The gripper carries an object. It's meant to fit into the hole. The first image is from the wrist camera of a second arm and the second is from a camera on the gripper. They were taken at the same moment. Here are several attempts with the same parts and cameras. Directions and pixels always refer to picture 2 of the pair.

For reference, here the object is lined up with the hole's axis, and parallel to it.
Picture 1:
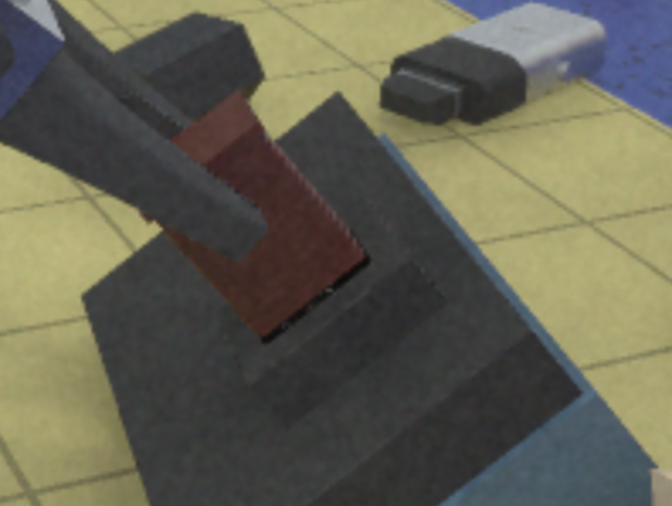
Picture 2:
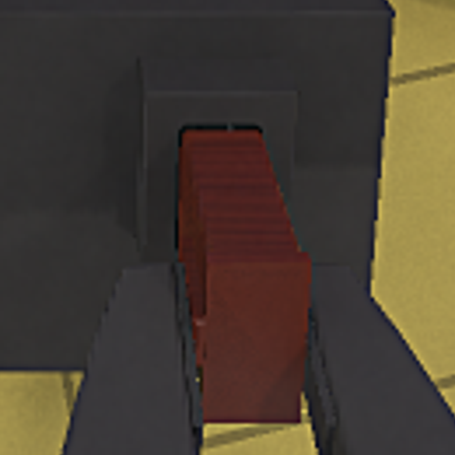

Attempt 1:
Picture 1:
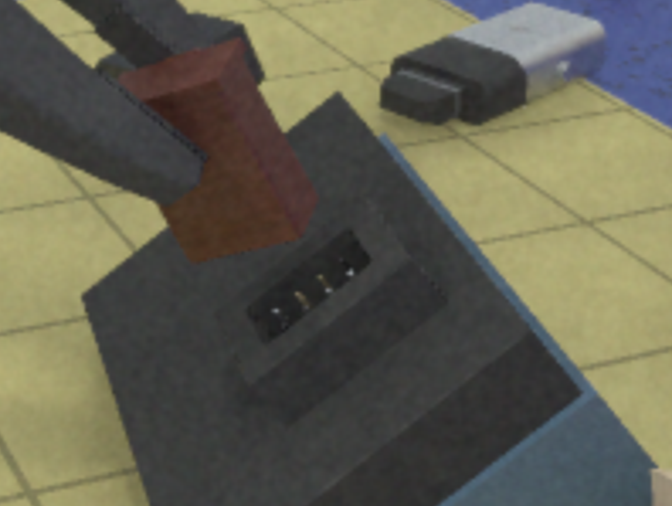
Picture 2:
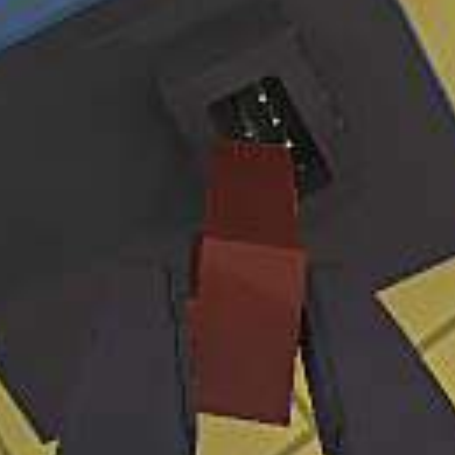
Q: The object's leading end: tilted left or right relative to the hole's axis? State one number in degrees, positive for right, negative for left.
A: 7
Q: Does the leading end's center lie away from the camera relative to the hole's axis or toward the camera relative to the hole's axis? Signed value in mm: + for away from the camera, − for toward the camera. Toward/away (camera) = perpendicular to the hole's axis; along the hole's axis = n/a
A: 2.5
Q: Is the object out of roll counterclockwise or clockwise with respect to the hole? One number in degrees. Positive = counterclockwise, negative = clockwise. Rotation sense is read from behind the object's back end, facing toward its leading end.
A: -32
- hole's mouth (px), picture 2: [271, 144]
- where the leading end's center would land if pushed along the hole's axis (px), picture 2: [234, 171]
